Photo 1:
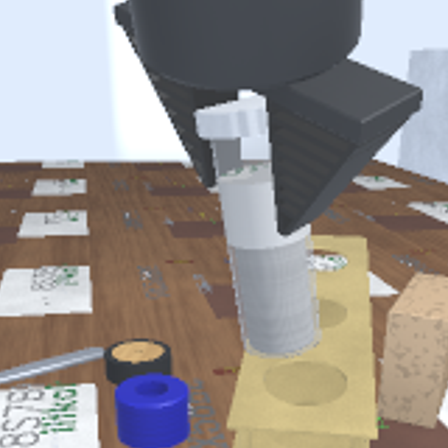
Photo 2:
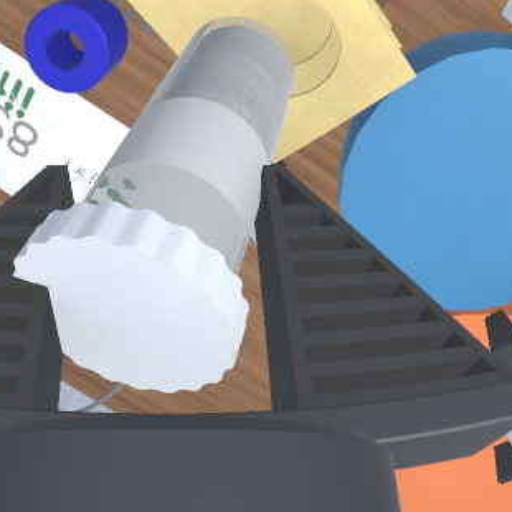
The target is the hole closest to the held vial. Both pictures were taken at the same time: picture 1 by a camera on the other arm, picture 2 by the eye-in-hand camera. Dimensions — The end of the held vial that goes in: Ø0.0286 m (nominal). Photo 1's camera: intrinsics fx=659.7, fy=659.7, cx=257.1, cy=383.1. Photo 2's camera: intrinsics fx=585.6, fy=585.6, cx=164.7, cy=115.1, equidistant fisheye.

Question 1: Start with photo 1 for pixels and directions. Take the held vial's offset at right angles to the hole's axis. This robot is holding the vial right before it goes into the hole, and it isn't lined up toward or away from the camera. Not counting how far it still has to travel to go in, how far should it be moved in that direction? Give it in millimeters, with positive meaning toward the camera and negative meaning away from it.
+7.4 mm

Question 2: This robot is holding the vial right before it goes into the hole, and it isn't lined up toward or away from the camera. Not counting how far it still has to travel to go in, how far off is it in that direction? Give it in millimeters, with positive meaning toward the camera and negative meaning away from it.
-7.4 mm

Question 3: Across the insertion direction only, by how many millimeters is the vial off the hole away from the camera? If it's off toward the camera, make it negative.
+7.4 mm

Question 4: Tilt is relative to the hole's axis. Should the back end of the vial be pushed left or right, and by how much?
Right, 8°

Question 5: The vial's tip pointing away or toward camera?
toward

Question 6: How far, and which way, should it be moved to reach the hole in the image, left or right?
9.1 mm right

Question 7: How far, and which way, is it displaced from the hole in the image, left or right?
9.1 mm left
